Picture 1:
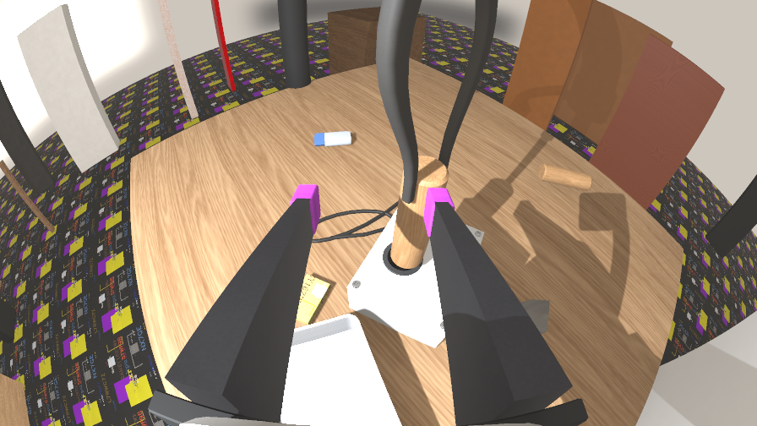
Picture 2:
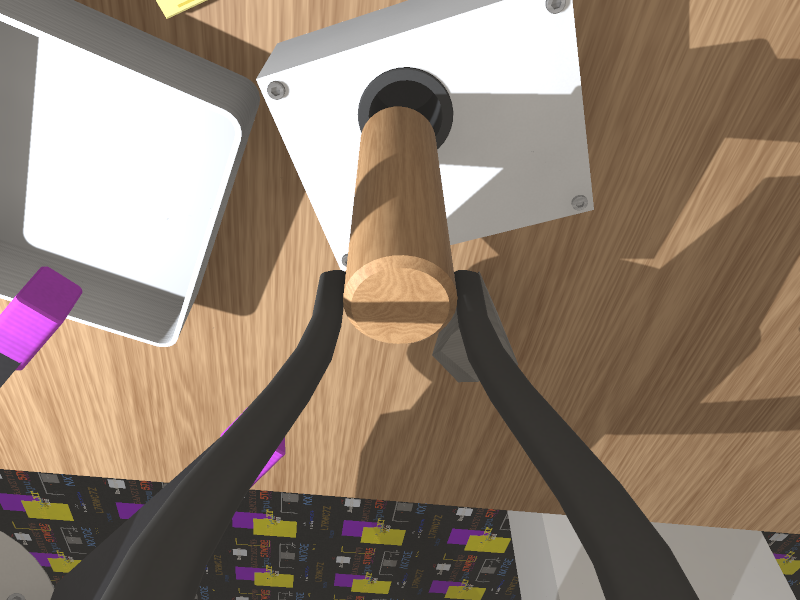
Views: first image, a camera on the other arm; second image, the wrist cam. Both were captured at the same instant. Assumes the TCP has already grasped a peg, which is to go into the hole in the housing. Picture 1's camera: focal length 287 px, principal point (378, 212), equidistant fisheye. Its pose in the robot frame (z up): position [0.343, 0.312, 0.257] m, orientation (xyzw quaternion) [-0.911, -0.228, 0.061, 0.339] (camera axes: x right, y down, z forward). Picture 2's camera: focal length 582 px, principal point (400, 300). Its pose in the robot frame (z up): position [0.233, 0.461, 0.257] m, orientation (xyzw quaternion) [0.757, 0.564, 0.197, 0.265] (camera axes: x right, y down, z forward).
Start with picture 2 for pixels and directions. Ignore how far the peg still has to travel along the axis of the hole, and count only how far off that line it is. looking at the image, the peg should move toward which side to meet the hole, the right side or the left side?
the right side
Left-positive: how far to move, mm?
-2.8 mm
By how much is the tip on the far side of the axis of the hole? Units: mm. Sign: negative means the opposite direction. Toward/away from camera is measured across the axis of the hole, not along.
4.6
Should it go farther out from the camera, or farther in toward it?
Farther in toward the camera, 4.6 mm.
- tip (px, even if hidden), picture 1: (406, 255)
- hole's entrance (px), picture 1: (403, 256)
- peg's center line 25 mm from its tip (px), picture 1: (410, 238)
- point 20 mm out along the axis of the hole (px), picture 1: (405, 243)
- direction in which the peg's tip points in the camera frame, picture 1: [-0.05, 0.65, 0.76]
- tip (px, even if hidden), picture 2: (398, 141)
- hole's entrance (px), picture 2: (405, 117)
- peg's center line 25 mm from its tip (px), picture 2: (398, 173)
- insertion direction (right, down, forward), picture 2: [0.00, -0.62, 0.78]
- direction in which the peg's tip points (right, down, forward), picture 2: [-0.01, -0.63, 0.78]
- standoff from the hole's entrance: 10.6 mm
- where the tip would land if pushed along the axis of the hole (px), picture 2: (398, 129)
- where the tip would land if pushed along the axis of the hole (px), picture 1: (405, 262)
